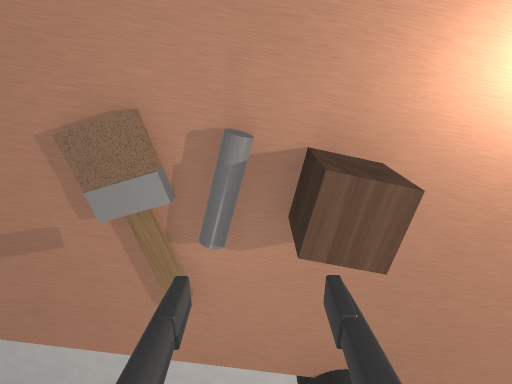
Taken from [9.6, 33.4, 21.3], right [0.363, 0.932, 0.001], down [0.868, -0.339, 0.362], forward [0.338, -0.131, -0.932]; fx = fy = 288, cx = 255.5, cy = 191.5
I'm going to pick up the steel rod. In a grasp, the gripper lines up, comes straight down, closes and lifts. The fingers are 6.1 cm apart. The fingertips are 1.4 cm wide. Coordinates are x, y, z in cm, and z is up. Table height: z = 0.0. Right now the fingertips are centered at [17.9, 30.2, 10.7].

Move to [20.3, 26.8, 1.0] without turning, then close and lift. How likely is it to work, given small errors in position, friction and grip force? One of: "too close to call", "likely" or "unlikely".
too close to call
